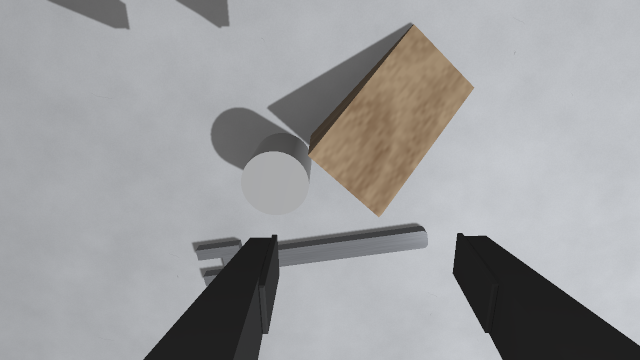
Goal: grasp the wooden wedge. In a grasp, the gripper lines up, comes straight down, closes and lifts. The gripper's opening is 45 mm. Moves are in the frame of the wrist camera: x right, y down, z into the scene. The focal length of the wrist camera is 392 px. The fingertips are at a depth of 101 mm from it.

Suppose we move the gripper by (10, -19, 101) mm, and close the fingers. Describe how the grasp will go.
The fingers miss it, and close on air.

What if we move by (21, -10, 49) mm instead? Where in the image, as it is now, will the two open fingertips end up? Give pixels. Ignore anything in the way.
(346, 205) and (464, 203)

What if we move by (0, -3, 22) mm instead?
(286, 232) and (429, 231)

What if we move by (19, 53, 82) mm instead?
(338, 335) and (435, 334)

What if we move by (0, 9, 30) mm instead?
(288, 264) and (423, 263)
